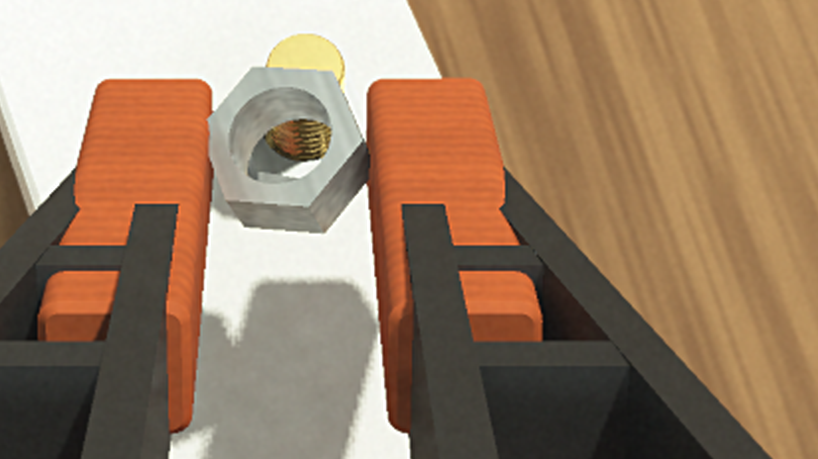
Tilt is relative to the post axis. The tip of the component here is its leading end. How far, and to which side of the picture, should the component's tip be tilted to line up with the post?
13° to the left
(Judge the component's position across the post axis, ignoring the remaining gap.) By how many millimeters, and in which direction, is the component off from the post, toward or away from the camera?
12 mm toward the camera
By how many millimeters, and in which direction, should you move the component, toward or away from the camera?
12 mm away from the camera
